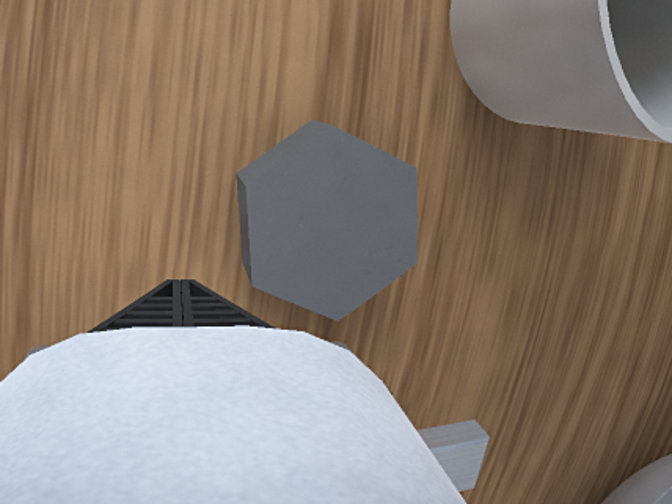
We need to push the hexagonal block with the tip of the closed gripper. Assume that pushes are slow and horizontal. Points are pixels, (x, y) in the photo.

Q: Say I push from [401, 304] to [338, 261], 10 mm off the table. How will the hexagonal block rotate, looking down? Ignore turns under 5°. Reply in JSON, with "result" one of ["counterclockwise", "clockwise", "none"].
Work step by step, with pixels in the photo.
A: In the photo, it goes mostly left.
The center of mass is at [326, 218].
The push's line passes below the center of mass.
Pushing left, below the center of mass, turns it clockwise.
Answer: {"result": "clockwise"}
